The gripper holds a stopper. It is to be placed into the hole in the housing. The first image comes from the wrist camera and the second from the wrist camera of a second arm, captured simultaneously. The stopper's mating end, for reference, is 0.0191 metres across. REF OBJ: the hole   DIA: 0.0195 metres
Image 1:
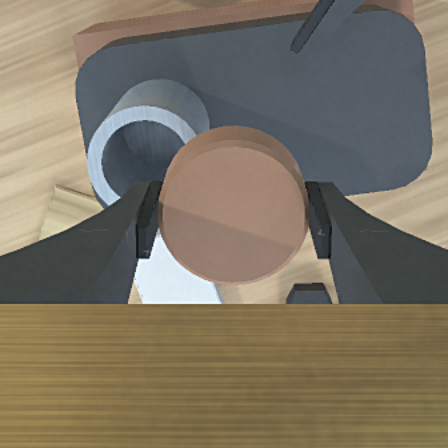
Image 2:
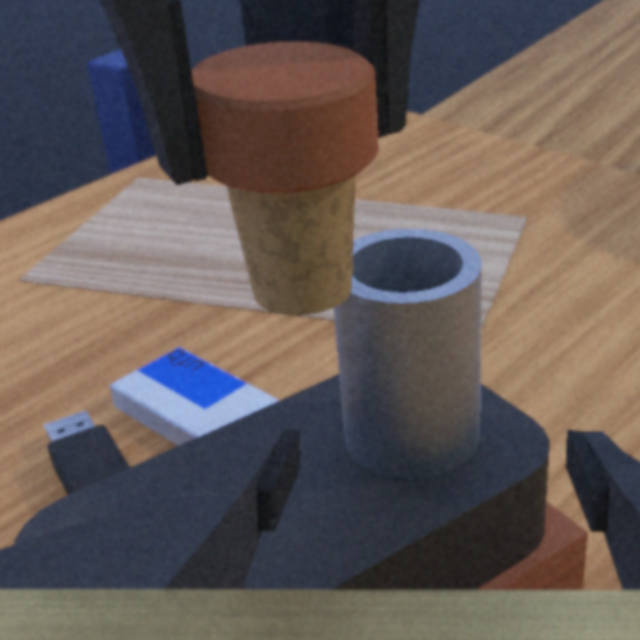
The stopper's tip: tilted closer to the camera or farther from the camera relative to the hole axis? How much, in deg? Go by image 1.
0.0 deg
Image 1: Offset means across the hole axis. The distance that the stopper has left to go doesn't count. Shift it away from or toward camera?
Away
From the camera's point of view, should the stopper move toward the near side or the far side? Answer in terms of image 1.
Toward the far side.
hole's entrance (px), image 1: [145, 163]
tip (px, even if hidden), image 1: [233, 162]
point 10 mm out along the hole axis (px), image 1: [140, 176]
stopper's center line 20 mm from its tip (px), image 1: [233, 188]
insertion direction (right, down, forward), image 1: [-0.01, -0.22, 0.97]
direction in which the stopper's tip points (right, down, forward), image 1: [-0.01, -0.22, 0.97]
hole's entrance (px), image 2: [405, 263]
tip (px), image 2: [302, 289]
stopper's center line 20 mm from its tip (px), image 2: [290, 174]
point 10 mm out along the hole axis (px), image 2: [403, 210]
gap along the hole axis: 1 mm
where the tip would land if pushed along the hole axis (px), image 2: [303, 296]
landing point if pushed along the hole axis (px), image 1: [233, 160]
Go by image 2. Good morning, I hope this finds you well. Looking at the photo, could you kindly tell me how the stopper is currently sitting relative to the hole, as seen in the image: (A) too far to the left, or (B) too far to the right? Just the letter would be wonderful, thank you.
A
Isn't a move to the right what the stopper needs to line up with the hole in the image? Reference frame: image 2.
Yes
